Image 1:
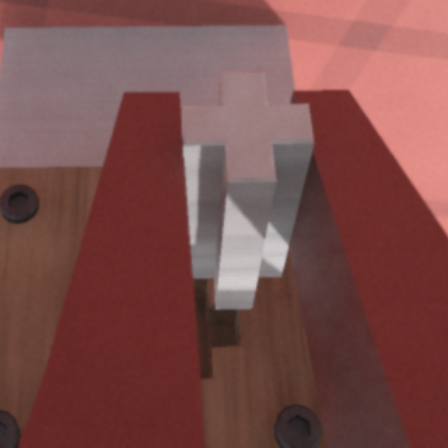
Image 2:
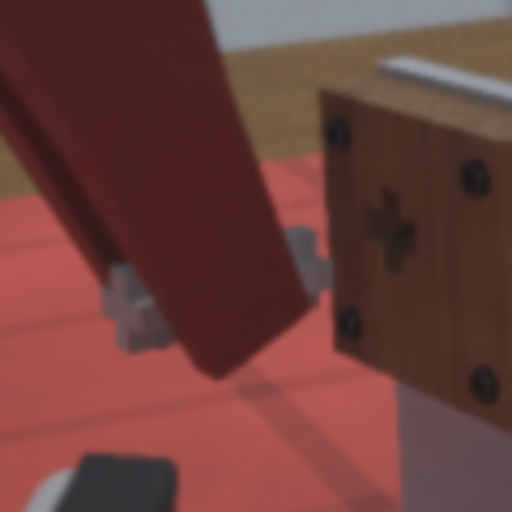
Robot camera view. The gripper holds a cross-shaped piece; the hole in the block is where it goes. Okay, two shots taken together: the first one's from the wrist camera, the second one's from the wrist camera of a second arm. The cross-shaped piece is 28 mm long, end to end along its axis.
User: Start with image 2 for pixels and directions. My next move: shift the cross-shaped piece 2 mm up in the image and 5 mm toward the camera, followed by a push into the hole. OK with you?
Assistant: Yes. It's already straight, so go ahead.

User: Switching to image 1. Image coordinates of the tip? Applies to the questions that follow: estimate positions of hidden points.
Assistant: (230, 261)

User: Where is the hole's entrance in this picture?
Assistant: (190, 326)

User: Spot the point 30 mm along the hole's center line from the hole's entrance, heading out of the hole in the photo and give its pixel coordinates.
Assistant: (200, 204)

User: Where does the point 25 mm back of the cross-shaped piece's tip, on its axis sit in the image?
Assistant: (244, 142)

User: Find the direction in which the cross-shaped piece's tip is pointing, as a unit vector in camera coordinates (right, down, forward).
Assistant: [0.01, 0.62, 0.79]

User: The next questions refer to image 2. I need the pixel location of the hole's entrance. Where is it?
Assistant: (390, 231)

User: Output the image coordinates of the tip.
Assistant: (312, 265)

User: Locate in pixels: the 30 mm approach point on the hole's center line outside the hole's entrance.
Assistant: (188, 279)

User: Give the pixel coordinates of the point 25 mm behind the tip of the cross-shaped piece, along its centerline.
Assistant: (142, 306)

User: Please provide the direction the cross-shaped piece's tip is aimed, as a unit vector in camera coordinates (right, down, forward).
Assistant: [0.81, -0.15, 0.57]

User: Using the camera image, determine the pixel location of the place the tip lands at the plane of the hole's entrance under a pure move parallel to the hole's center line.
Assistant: (374, 250)

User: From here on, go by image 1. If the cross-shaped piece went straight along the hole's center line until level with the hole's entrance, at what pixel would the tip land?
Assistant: (224, 295)

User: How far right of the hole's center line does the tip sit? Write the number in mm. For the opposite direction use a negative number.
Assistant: 3

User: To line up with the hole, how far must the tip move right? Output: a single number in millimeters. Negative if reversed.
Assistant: -3
